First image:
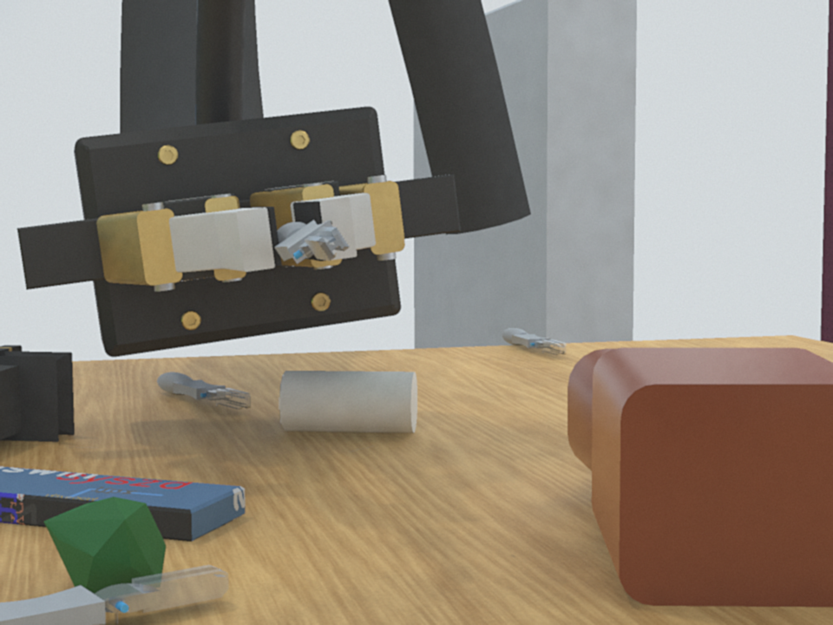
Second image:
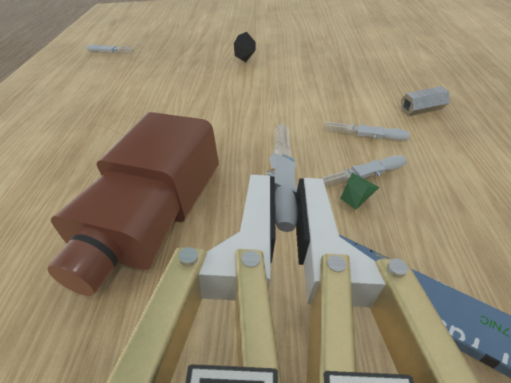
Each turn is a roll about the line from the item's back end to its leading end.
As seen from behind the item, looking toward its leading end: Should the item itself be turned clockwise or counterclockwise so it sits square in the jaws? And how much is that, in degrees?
Counterclockwise, 27°

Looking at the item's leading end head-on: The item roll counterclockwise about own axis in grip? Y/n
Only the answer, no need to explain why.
Yes
